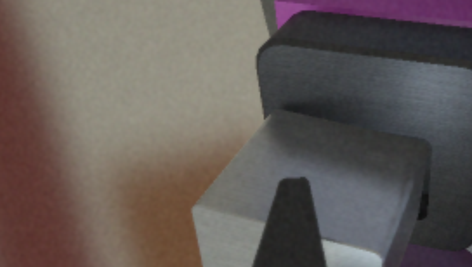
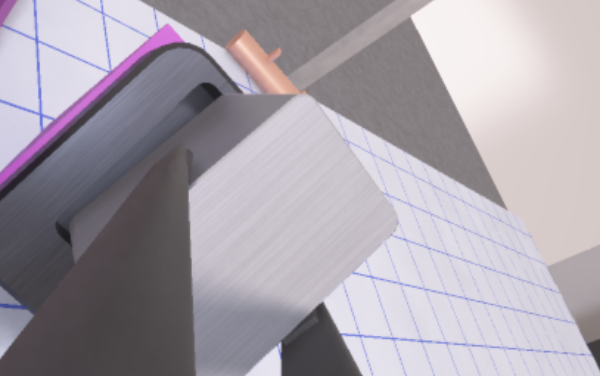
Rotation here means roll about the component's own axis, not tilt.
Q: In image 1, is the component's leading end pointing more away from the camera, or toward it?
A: away

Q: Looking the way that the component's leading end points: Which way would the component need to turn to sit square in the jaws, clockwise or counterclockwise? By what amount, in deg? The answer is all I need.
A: counterclockwise, 4°

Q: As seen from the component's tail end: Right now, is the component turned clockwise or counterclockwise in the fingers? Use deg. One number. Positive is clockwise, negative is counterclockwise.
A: 4

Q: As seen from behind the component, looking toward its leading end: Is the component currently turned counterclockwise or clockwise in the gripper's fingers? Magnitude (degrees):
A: clockwise, 4°

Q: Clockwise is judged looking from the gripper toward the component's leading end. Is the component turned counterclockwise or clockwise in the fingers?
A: clockwise
